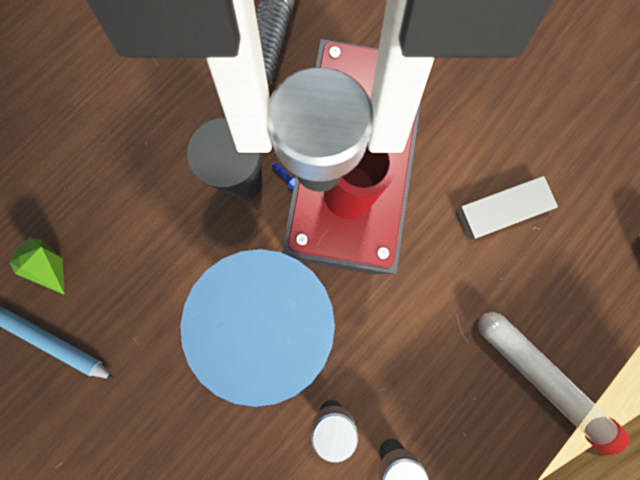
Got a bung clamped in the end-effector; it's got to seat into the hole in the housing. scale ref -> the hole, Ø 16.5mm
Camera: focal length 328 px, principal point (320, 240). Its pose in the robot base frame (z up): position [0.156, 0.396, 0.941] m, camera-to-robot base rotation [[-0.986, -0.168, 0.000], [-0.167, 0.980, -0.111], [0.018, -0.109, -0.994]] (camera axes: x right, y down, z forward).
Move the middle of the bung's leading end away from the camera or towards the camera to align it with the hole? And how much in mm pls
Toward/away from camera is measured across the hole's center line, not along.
6.3 mm away
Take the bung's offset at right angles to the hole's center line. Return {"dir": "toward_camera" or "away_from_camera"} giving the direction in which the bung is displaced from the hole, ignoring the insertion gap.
{"dir": "toward_camera"}
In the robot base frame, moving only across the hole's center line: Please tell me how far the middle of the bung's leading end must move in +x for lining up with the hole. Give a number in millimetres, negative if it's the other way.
-12.8
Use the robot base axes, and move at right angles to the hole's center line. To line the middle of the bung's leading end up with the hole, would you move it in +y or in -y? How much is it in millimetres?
5.3 mm -y
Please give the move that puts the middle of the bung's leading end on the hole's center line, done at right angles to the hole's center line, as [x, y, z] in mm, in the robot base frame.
[-12.8, -5.3, 0.0]
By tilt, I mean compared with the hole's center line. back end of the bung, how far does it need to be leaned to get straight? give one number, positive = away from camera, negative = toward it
-4°
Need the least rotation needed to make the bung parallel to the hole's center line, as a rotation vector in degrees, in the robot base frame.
[-4, -1, 0]
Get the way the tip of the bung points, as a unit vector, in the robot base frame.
[-0.02, 0.07, -1.00]
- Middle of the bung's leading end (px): (318, 169)
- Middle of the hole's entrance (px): (363, 161)
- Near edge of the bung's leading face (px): (313, 191)
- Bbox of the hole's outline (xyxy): [336, 135, 389, 187]
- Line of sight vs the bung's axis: 23°
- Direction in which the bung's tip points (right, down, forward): [-0.01, 0.18, 0.98]
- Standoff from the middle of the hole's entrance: 1.8 mm
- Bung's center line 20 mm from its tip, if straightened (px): (320, 142)
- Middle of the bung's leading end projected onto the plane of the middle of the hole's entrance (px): (318, 171)
